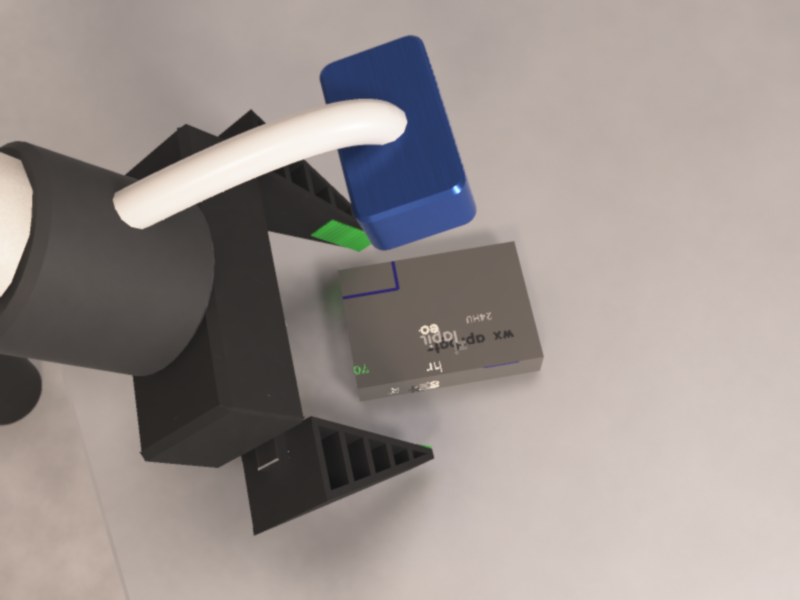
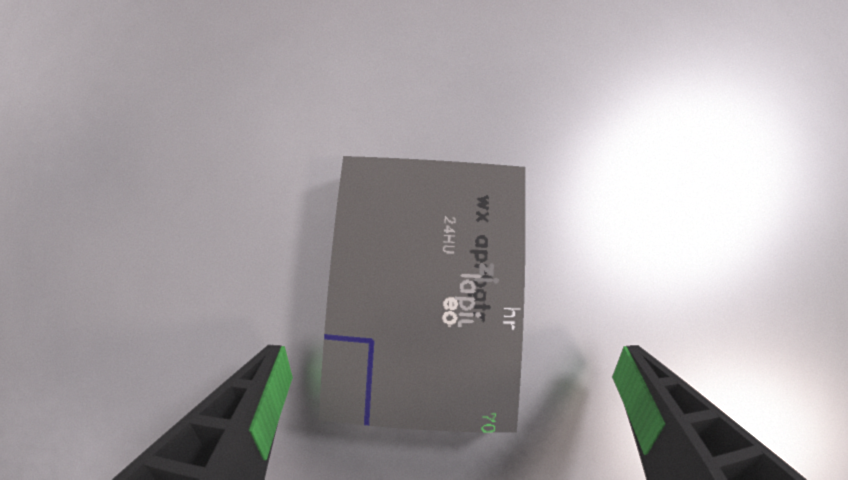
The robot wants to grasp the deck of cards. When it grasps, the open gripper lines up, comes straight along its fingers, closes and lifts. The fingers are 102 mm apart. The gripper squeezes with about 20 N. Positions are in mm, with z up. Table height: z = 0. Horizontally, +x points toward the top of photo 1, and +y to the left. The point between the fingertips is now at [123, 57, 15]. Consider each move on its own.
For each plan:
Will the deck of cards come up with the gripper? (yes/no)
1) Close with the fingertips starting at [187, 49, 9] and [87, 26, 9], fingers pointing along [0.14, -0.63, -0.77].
yes
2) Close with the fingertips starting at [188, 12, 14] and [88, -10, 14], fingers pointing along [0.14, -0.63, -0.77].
yes
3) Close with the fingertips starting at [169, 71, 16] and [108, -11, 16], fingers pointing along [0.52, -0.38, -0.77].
no
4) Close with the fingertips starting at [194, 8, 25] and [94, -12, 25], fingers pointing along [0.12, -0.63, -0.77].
no
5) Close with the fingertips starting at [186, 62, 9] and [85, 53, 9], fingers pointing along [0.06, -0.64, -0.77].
yes
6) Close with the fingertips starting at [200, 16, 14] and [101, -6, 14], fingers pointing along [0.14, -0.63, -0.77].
yes
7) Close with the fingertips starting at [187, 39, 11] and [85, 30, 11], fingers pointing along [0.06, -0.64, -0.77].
yes
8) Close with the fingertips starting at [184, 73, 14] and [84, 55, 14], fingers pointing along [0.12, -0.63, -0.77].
yes
